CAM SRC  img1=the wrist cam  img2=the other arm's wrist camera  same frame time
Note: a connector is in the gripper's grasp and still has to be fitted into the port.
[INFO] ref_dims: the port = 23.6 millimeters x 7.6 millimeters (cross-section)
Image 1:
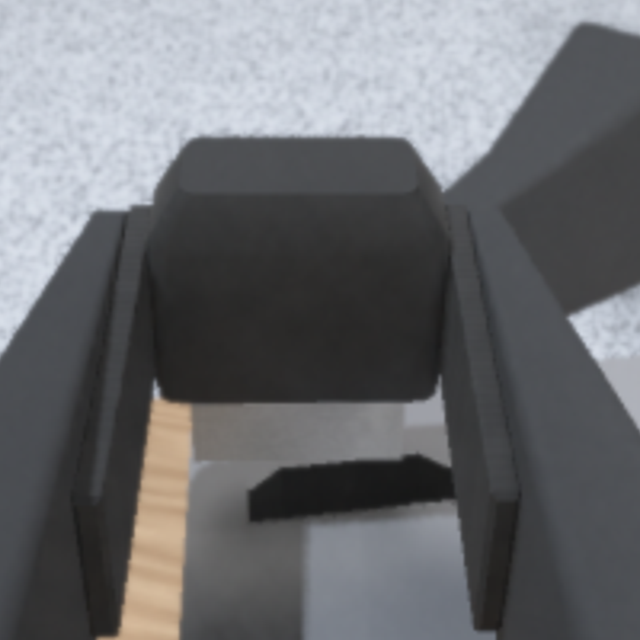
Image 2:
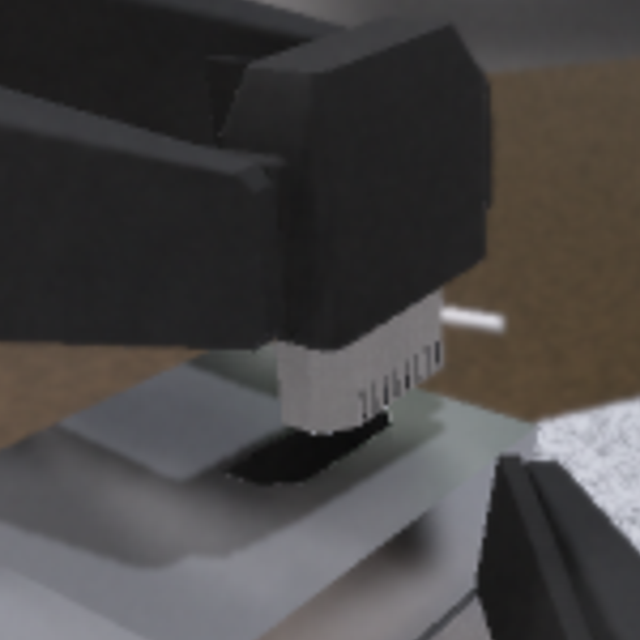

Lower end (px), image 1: [298, 437]
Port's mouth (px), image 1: [351, 485]
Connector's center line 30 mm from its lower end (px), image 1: [298, 230]
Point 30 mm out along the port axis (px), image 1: [332, 274]
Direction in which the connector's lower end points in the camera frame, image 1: [-0.03, 0.85, 0.52]
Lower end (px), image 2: [374, 390]
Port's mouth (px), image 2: [320, 442]
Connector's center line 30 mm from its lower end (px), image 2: [358, 124]
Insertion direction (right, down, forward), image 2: [0.00, 0.92, 0.39]
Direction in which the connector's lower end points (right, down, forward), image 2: [0.11, 0.91, 0.41]
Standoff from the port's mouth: 5.2 mm
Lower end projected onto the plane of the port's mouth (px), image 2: [372, 432]
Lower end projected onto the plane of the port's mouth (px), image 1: [302, 470]
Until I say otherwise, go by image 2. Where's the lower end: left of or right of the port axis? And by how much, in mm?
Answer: Right, 5.7 mm
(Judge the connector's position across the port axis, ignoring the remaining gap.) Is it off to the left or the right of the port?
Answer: right
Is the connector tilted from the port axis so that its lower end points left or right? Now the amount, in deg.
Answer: Right, 6°
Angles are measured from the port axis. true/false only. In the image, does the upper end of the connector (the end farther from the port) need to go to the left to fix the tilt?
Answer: false
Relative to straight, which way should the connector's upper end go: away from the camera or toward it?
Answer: Its upper end should go away from the camera.
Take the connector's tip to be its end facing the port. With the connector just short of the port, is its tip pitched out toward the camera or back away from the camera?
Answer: Back away from the camera
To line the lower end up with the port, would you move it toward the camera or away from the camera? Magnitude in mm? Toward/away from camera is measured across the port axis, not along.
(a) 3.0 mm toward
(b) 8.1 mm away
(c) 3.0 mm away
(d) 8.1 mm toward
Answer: a
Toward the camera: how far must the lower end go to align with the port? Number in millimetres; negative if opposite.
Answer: 3.0
